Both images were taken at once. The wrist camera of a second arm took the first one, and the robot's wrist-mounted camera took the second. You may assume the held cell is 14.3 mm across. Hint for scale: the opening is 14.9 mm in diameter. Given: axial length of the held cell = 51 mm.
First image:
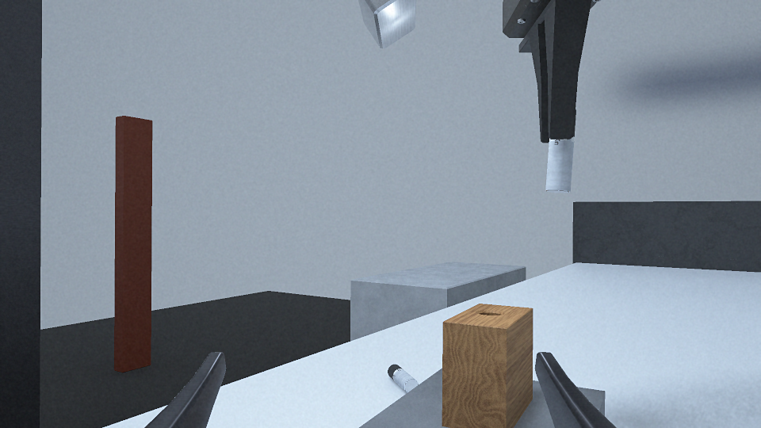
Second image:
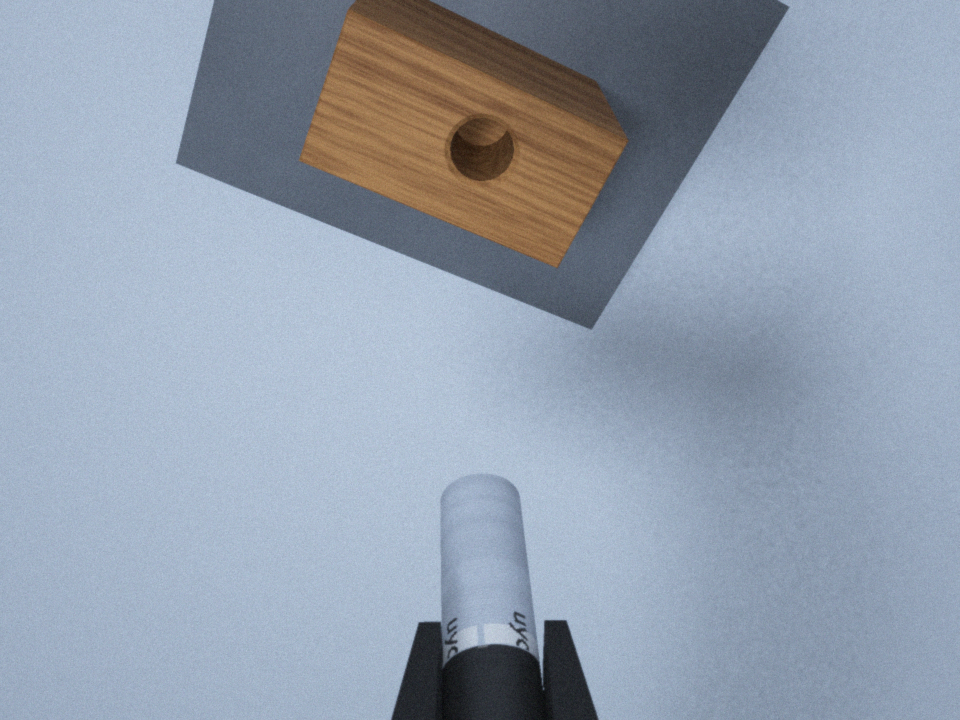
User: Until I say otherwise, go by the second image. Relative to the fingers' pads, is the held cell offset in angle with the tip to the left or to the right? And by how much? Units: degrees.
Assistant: 2.7° left

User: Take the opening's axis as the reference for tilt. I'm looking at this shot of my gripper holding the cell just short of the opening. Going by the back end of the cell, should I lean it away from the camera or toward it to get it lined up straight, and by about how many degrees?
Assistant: Toward the camera, 4.4°

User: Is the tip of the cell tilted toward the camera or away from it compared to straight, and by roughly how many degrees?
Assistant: Toward the camera, 4.4°

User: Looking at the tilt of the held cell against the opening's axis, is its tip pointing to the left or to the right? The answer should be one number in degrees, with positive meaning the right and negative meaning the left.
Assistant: -2.7

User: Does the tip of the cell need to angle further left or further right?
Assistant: Further right

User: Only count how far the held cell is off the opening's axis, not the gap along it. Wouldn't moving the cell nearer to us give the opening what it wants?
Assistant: Yes
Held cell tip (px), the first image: [557, 191]
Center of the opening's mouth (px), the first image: [490, 312]
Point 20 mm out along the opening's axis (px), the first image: [490, 279]
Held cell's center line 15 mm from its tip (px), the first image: [559, 167]
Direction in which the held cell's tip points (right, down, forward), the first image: [-0.09, 1.00, -0.04]
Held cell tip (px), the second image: [480, 499]
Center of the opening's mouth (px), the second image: [482, 151]
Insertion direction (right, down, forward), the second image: [0.00, -0.54, 0.84]
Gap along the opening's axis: 74 mm
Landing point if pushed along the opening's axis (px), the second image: [479, 302]
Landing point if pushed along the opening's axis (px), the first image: [557, 314]
